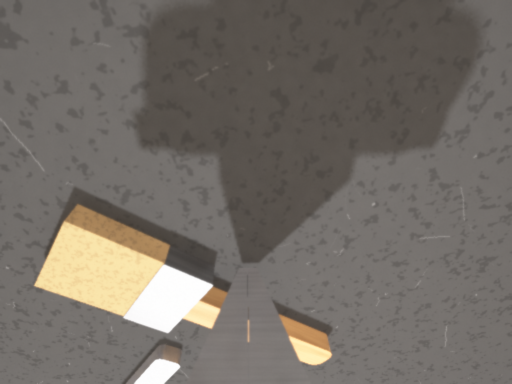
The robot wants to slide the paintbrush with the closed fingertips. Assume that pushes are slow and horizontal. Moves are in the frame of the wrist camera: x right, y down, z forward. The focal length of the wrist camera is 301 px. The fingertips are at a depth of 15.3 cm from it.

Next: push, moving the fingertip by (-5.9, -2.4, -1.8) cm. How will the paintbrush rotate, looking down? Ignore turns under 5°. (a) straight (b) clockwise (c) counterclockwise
a
